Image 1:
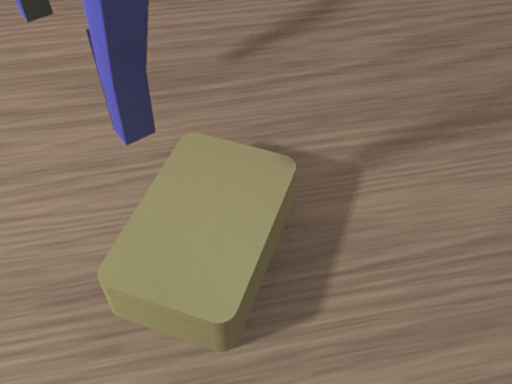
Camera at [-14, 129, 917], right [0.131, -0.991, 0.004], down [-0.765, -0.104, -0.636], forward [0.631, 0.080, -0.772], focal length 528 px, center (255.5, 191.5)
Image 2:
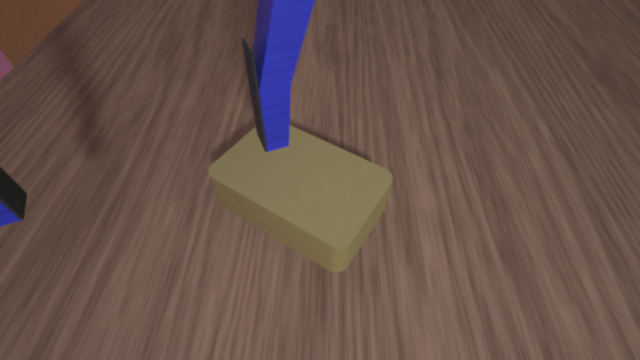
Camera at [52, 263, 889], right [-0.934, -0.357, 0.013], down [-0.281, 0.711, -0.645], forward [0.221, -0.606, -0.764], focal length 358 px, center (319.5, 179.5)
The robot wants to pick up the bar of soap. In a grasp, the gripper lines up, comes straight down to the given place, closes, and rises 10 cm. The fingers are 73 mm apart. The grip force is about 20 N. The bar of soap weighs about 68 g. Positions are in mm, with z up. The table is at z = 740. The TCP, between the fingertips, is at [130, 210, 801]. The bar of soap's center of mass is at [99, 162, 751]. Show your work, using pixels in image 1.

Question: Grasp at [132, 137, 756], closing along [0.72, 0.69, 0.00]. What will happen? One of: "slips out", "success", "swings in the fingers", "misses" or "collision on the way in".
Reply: Open fingertips: [231, 118] and [341, 226]
Their height above the table: 16 mm
Way in: clear.
The fingers overlap it by 7 mm from their tips.
They meet a corner or a slope.
That's too steep for friction to hold.
Answer: slips out
